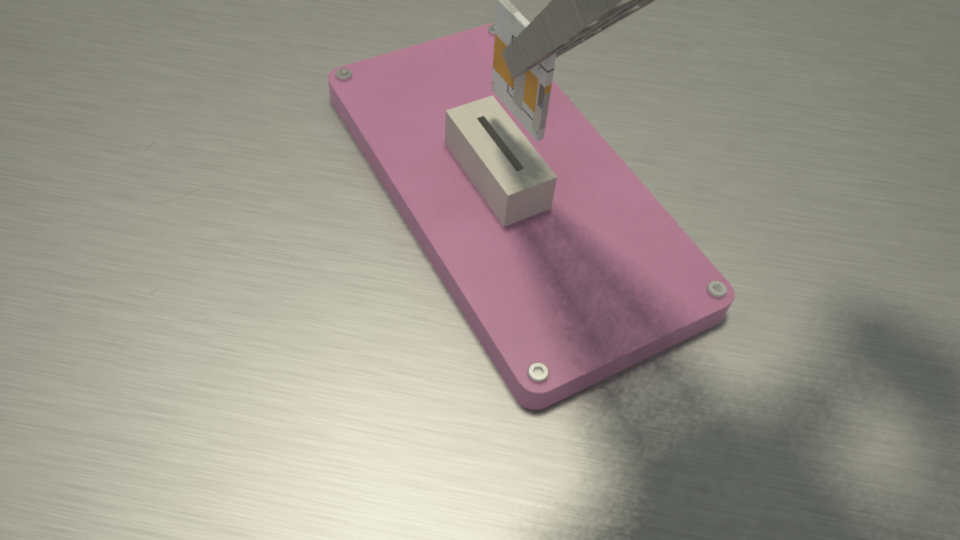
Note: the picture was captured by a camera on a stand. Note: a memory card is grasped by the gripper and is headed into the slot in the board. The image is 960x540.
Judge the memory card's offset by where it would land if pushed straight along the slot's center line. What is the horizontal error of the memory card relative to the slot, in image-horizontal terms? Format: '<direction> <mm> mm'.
right 3.9 mm
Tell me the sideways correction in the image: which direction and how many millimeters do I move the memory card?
Left, 3.9 mm
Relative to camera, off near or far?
Far
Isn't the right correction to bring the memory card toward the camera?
Yes
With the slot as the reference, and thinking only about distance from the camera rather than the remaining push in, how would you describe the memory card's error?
Further from the camera than the target
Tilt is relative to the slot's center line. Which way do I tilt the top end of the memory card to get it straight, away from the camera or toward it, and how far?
Away from the camera, 3 degrees
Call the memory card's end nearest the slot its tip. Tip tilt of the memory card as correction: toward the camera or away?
As correction, the tip should be tilted 3° toward the camera.
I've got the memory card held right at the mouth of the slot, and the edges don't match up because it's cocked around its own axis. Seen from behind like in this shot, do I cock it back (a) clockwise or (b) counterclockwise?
a
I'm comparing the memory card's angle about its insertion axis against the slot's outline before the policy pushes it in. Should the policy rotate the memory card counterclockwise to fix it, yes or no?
No.
